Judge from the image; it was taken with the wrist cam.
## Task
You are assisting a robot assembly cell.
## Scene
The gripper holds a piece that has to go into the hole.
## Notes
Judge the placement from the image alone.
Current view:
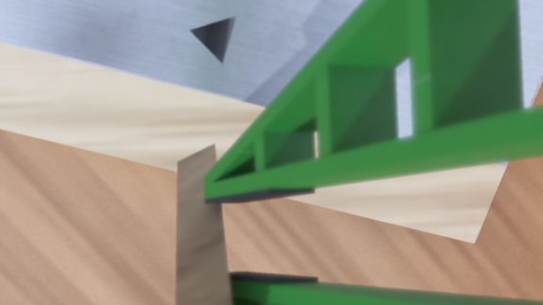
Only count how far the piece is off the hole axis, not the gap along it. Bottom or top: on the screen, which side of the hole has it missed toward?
bottom

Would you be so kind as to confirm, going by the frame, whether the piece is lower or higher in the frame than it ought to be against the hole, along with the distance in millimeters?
Lower, 22.1 mm

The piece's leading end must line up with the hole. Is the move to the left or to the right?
Right

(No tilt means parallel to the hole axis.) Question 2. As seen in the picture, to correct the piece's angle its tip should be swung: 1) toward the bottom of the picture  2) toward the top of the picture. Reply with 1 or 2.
1

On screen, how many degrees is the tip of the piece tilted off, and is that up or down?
16°, up

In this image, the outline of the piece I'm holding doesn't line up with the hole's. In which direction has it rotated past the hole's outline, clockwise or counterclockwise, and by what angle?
Counterclockwise, 15°.

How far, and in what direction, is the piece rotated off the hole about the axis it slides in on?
15 degrees counterclockwise

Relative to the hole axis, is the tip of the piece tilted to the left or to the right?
Right

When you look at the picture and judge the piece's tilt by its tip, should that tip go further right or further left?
The tip should go further left.

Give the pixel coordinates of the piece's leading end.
(201, 162)

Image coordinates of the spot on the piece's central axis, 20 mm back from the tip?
(204, 217)

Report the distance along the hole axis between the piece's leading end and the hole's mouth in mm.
Unclear when looking along the axis: probably 0 to 9 mm. A side view would help.

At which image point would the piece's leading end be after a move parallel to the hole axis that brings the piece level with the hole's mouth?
(200, 161)

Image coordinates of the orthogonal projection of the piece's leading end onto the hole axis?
(217, 36)
